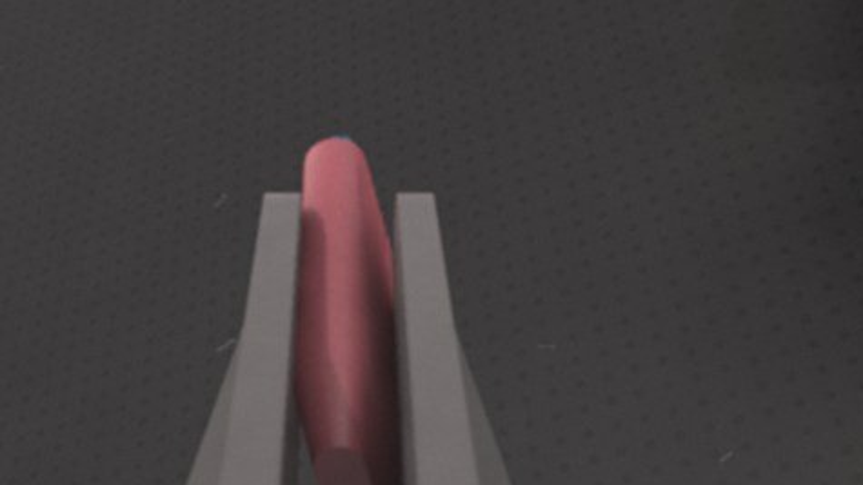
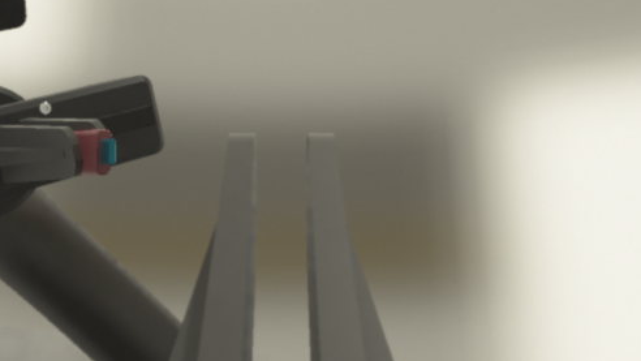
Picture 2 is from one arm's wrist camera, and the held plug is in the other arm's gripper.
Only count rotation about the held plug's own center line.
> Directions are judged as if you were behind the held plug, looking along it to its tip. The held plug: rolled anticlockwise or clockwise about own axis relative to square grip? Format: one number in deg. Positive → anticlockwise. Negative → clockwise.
+15
